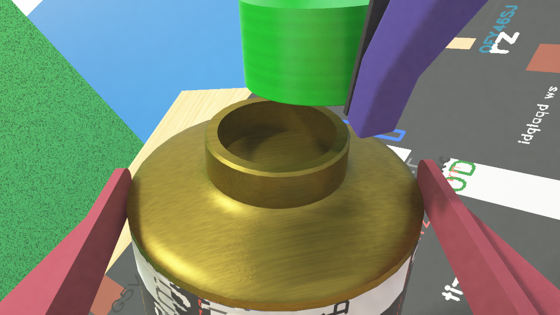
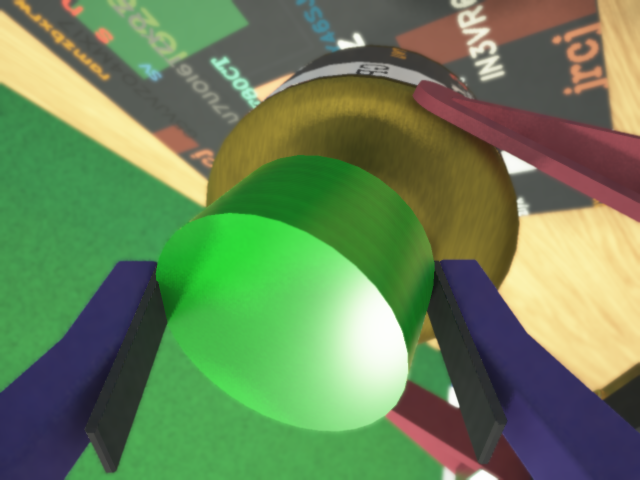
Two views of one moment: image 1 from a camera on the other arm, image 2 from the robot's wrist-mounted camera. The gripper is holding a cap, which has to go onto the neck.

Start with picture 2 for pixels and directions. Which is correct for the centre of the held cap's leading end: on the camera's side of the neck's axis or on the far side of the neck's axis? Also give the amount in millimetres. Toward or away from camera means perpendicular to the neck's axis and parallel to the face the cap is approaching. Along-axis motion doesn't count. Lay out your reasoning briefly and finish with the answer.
Picture 2: leading end at (323, 259), neck at (340, 281)
Picture 1: leading end at (325, 77), neck at (277, 130)
Let g be the gap along the axis, d the offset away from picture 2's camera, and s the offset to the right in picture 2
s ≈ -5.2 mm
In picture 2 it looks -3.4 mm out along the axis: 0.62 g + 0.78 d + 0.03 s = -3.4
In picture 1 it looks 15.2 mm out along the axis: 0.84 g - 0.1 d - 0.53 s = 15.2
Solving: g = 13.1 mm, d = -14.6 mm
Answer: 14.6 mm to the camera's side

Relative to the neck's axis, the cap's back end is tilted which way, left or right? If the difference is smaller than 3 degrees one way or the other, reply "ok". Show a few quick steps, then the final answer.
Leading end at (323, 259)
20 mm back along its center line: (280, 321)
If it were straight, that would be at (300, 325)
The difference has a component of 20.3 px left
At about 5.83 px/mm, that's 20.3 / 5.83 = 3.5 mm
Its back end leans asin(3.5 / 20) = 10° that way, so its leading end points right
Answer: Left

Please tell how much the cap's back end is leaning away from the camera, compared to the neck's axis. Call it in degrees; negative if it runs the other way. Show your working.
Leading end at (323, 259)
20 mm back along its center line: (280, 321)
If it were straight, that would be at (300, 325)
The difference has a component of 3.6 px away from the camera
At about 4.17 px/mm, that's 3.6 / 4.17 = 0.9 mm
Its back end leans asin(0.9 / 20) = 3° that way, so its leading end points towards the camera
Answer: 3

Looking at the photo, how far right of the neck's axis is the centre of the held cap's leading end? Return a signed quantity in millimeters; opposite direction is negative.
-5.2

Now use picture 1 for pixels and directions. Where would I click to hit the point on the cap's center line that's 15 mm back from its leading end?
(324, 24)

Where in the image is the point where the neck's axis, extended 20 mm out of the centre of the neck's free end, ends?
(279, 66)

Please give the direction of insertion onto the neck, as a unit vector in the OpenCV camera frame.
[-0.02, 0.81, 0.58]

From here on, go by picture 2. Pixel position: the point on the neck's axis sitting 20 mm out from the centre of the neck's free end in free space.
(325, 338)

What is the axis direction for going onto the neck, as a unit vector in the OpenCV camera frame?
[0.20, -0.53, 0.83]

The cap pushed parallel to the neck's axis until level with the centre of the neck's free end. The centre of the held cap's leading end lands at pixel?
(333, 228)

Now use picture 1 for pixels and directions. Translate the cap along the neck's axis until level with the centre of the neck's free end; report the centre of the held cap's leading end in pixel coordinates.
(322, 116)

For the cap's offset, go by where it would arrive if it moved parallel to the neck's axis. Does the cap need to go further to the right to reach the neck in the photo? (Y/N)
N

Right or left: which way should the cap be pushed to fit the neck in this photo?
It should be pushed to the left.
